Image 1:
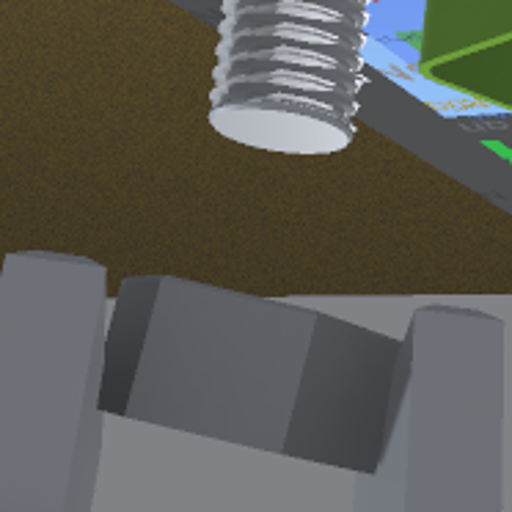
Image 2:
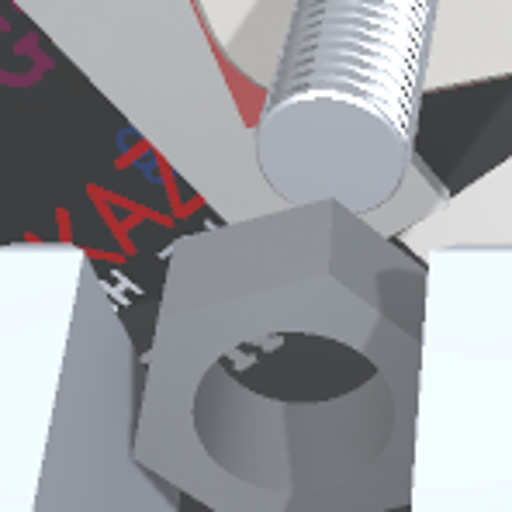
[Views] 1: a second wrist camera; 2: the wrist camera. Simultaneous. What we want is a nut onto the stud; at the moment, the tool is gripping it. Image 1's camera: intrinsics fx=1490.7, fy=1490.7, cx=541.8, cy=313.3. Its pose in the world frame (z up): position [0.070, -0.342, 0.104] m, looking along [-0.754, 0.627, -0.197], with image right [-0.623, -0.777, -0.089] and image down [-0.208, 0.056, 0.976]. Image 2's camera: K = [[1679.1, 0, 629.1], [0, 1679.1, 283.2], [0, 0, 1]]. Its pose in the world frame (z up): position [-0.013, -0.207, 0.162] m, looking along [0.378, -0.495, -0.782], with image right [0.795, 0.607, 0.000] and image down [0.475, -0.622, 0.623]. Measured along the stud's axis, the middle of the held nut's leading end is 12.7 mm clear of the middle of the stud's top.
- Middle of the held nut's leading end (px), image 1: (265, 309)
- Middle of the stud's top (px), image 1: (280, 132)
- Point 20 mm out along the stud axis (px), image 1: (242, 429)
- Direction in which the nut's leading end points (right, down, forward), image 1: [0.23, -0.97, 0.12]
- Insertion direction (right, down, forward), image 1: [0.09, -0.98, 0.20]
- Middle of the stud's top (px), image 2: (330, 158)
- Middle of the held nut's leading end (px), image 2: (301, 328)
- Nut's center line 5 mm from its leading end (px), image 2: (297, 377)
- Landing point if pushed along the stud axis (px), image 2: (331, 202)
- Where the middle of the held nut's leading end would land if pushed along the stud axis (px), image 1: (289, 117)
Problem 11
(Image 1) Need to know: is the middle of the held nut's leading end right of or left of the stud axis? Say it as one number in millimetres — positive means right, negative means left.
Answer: 0
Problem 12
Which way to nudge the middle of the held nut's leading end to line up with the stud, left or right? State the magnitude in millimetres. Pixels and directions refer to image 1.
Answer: 0 mm
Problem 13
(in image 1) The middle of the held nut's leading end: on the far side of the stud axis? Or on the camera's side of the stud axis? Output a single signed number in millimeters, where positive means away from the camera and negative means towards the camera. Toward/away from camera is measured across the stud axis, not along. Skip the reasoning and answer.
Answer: -3
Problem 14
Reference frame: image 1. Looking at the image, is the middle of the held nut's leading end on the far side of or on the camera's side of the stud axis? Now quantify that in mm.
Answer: Camera's side, 3 mm
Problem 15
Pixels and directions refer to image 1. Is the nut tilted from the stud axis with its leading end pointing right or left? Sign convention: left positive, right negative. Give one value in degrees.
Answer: -7
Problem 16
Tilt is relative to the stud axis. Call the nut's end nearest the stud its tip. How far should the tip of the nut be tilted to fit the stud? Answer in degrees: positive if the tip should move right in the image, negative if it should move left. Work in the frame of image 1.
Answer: -7°
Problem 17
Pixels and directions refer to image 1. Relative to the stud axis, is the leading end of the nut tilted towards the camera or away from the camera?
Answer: Towards
